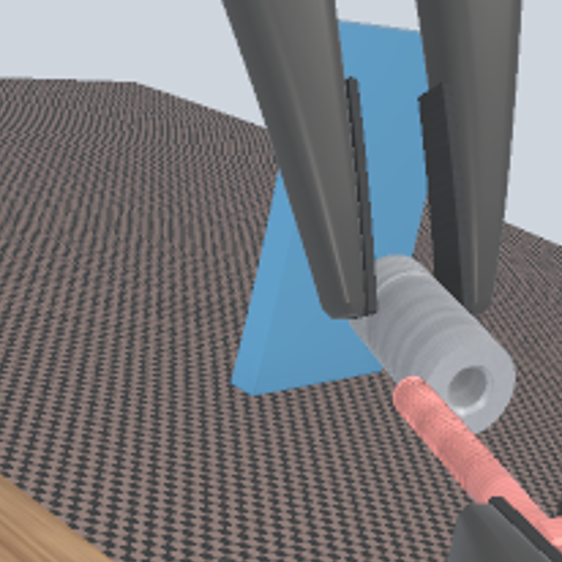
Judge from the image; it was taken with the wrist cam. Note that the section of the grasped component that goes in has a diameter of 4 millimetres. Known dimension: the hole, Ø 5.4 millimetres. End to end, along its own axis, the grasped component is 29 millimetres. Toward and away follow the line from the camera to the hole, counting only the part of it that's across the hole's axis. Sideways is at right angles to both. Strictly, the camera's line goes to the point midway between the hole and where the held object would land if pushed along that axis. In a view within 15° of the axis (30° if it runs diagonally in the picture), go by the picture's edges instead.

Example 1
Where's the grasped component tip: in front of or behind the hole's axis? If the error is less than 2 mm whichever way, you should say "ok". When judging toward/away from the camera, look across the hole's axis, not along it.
in front
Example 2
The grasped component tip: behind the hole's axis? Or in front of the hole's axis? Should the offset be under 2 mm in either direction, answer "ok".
in front
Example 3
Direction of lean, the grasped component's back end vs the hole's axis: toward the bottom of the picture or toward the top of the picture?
up
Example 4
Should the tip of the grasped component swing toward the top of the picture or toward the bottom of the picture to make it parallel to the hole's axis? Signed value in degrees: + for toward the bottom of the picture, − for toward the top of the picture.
-2
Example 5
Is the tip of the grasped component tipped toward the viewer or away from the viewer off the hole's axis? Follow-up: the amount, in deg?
3° toward
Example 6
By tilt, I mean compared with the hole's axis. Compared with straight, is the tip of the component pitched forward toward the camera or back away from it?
The tip is pitched forward toward the camera.
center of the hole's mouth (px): (469, 390)
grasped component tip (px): (409, 393)
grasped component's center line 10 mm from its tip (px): (457, 447)
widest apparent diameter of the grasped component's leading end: 41 px
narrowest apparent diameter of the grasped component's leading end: 30 px
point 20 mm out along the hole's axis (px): (545, 481)
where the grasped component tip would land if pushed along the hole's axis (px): (326, 292)
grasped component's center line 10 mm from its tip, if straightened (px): (451, 447)
